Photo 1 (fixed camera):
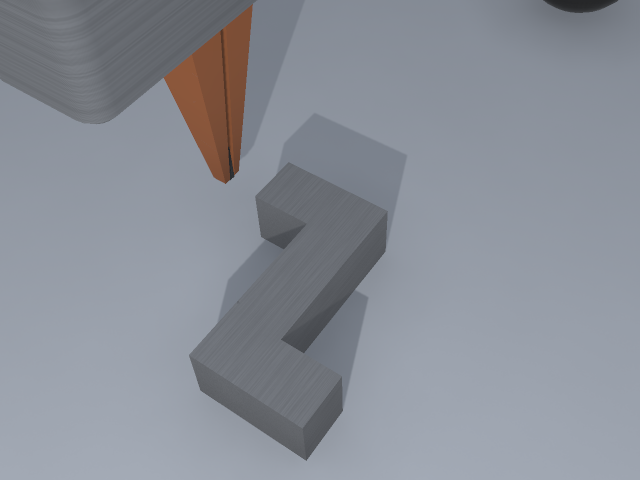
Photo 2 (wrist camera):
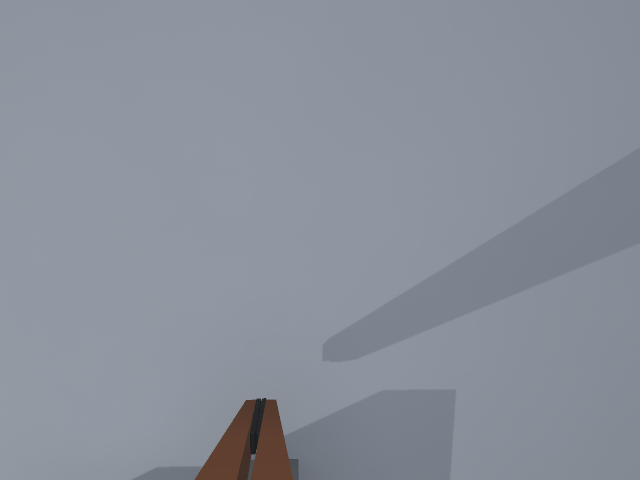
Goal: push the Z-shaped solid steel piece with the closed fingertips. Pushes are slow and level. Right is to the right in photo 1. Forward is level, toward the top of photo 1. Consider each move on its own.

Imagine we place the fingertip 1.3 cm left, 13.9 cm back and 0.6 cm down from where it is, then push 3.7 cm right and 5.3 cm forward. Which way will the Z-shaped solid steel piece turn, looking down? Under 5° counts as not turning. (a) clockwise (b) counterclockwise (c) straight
c

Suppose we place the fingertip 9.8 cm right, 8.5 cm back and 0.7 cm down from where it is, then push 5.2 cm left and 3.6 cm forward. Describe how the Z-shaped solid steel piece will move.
It slides, and turns counterclockwise by about 20° (seen from above).

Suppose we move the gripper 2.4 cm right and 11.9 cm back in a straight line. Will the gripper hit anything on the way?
Yes.

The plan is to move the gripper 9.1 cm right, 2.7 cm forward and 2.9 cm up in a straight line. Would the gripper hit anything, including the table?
No.

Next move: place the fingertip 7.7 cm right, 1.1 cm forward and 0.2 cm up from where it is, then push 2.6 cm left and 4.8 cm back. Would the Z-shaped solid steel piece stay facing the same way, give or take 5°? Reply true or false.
true

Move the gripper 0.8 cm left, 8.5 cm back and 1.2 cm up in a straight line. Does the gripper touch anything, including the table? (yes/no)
no

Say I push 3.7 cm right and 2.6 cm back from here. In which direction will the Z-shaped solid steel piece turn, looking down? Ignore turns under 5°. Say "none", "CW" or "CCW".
CW

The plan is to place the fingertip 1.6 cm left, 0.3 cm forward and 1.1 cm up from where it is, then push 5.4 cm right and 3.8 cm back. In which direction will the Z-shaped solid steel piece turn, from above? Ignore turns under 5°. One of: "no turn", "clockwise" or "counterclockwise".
clockwise

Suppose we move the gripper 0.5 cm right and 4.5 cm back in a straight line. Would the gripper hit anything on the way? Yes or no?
No

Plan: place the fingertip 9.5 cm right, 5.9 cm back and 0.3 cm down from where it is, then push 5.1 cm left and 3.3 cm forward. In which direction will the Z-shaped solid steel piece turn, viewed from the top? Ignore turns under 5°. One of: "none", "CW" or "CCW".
CCW

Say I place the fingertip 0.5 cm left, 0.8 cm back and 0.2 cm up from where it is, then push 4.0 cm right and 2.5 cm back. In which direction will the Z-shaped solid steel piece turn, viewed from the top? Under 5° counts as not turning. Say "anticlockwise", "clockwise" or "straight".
clockwise

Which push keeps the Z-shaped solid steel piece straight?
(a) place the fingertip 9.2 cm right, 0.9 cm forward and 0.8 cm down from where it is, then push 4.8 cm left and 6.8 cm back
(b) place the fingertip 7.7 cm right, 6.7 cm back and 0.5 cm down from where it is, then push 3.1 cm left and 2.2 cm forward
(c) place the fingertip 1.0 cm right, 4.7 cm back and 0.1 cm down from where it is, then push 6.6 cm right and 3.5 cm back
(a)
